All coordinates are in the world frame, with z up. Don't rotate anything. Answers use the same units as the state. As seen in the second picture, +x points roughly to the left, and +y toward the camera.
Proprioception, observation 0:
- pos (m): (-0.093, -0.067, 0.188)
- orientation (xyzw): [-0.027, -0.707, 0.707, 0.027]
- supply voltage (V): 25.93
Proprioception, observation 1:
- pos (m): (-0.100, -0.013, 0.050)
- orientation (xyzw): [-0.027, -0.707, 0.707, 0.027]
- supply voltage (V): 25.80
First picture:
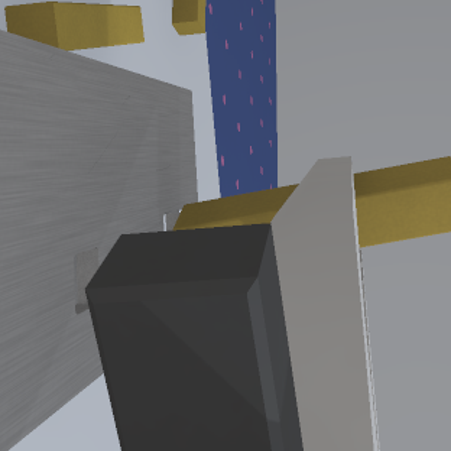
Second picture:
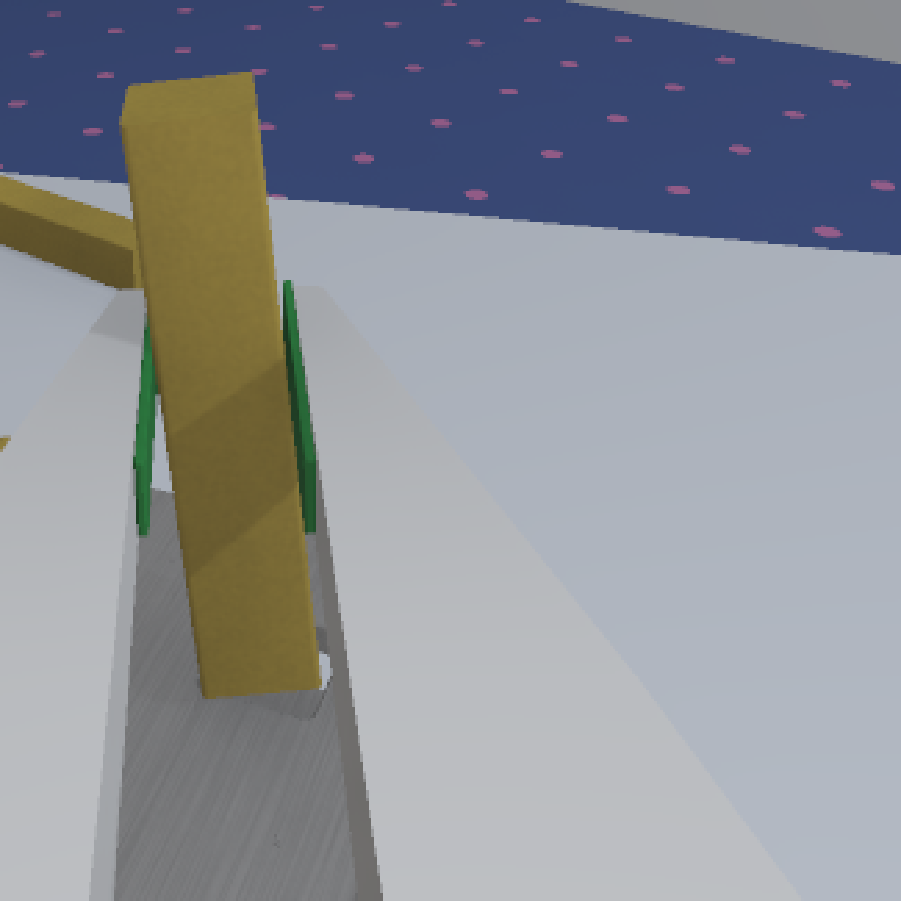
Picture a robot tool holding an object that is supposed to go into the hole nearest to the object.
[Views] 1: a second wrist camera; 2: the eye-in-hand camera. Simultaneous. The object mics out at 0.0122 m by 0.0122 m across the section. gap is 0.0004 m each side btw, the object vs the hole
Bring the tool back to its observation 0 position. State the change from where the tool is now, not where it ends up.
(0.007, -0.054, 0.138)
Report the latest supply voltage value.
25.80 V
